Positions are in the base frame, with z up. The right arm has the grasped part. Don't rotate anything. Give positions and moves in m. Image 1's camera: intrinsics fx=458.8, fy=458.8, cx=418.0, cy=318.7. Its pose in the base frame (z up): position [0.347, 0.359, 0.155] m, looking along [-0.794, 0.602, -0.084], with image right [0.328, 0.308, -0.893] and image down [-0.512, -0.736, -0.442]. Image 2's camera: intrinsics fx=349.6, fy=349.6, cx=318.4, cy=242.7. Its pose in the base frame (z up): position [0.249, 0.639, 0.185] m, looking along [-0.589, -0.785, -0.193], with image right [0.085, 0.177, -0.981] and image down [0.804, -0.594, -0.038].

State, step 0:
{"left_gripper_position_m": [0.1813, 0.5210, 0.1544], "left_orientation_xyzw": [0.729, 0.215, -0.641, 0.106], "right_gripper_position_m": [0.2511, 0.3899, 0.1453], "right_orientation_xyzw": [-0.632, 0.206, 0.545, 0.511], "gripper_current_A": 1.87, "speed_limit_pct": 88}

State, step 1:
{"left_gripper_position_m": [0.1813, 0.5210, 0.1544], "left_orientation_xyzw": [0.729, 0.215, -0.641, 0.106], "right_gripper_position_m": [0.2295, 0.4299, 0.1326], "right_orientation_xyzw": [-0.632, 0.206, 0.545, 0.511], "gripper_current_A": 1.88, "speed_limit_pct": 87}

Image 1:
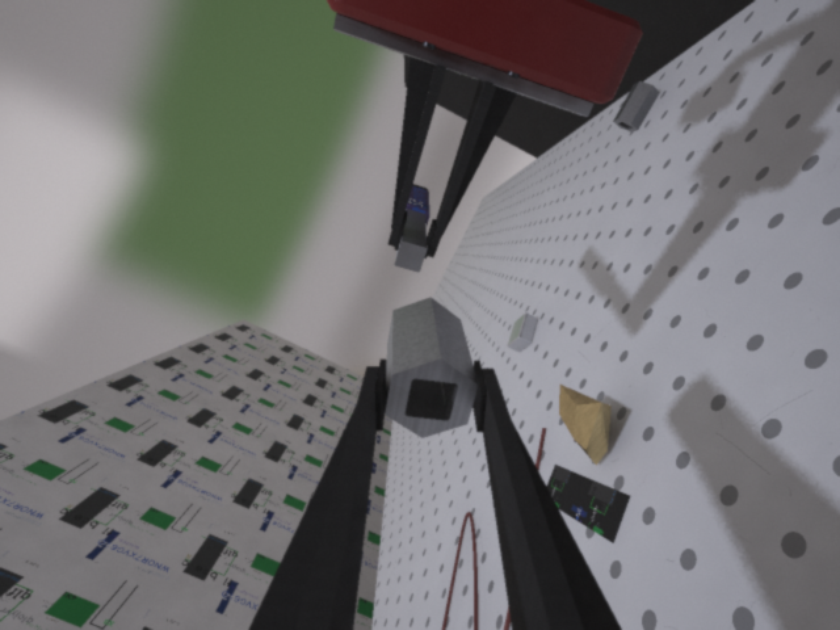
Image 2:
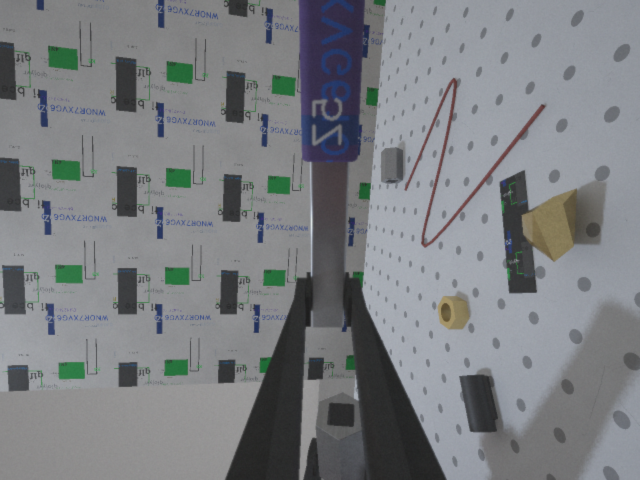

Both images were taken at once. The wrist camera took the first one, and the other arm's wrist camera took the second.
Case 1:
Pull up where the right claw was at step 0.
[0.2511, 0.3899, 0.1453]
